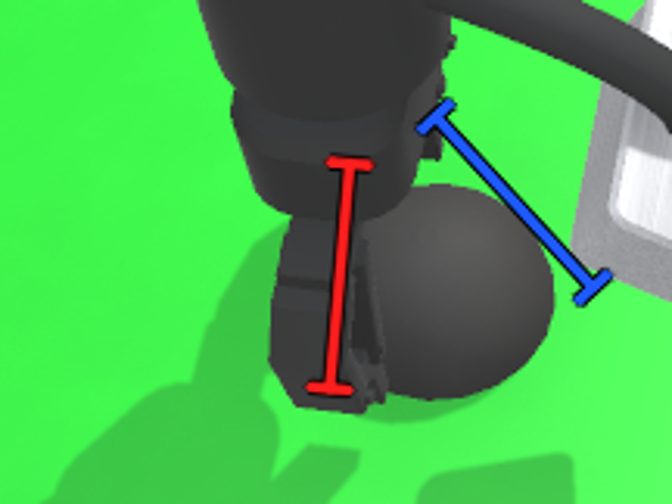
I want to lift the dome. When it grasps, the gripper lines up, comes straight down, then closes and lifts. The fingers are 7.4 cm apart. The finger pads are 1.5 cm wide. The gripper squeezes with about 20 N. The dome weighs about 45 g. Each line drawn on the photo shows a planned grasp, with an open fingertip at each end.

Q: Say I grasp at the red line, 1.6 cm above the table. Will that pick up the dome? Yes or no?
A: No
